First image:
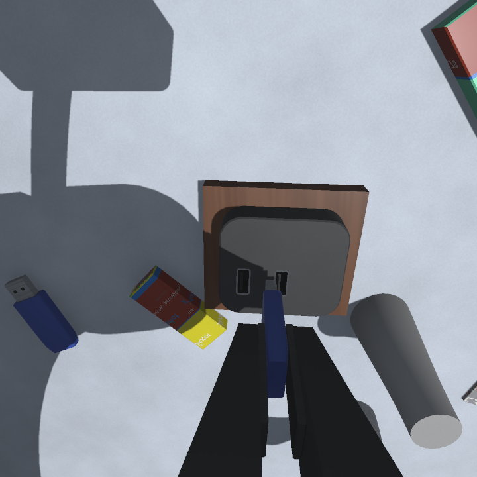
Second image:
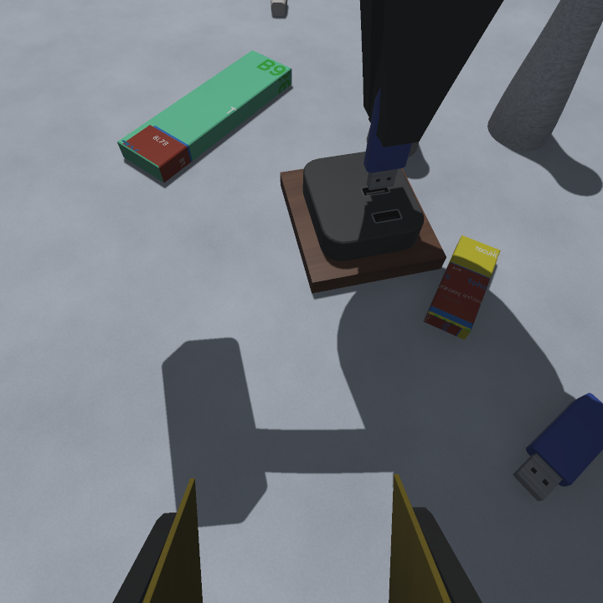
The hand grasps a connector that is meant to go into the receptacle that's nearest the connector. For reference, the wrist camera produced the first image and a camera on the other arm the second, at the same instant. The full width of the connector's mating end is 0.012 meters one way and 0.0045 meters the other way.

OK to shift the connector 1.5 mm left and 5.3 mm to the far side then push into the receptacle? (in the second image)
Yes. It's already straight, so go ahead.
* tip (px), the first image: (269, 291)
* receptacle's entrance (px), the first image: (280, 283)
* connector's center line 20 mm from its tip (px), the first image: (271, 320)
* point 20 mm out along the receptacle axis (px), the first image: (284, 310)
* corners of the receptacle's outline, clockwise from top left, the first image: (276, 271), (287, 271), (285, 295), (274, 294)
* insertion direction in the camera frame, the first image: [0.05, -0.42, 0.91]
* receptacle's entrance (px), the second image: (375, 190)
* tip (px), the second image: (379, 185)
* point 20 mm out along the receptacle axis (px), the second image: (382, 157)
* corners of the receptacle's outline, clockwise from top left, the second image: (361, 188), (385, 184), (389, 191), (364, 195)
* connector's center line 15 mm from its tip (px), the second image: (385, 160)
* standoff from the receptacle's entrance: 8.6 mm
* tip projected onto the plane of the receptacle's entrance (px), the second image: (376, 198)
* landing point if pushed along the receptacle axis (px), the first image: (269, 281)
